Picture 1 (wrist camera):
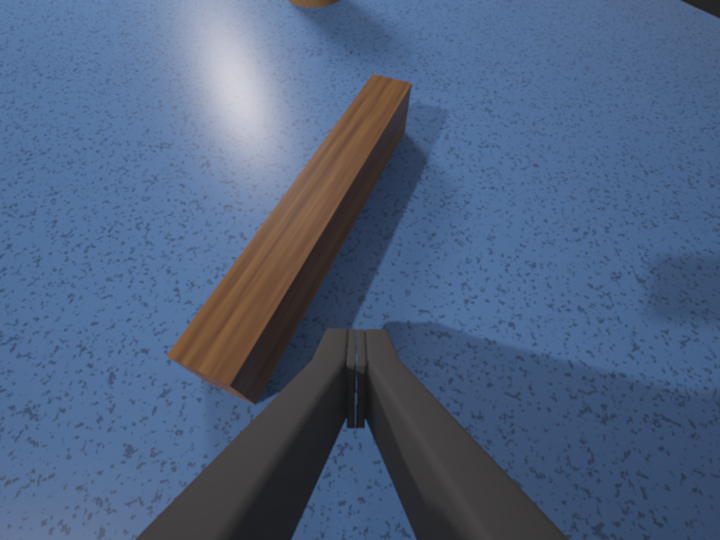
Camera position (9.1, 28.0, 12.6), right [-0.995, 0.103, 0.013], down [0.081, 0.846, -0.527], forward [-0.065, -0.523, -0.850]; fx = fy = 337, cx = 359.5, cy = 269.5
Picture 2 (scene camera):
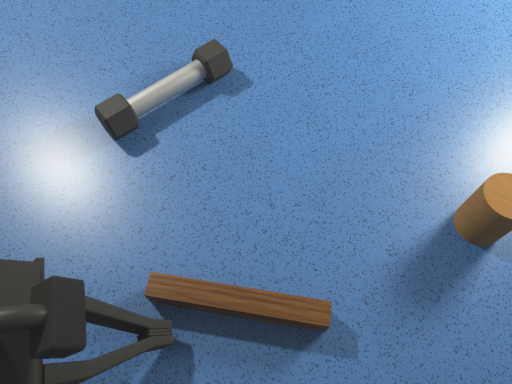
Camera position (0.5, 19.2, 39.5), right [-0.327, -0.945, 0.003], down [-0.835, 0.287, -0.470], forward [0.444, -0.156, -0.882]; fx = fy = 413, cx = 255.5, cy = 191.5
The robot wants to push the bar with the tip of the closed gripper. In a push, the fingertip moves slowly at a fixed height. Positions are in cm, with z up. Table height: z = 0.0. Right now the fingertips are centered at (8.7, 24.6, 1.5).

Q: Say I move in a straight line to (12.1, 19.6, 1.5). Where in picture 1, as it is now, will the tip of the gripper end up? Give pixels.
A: (260, 243)

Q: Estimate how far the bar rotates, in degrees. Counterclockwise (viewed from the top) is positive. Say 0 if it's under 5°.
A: -24

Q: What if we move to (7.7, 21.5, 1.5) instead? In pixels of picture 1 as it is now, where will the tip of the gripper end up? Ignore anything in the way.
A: (375, 274)

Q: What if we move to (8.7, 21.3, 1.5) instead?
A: (348, 273)
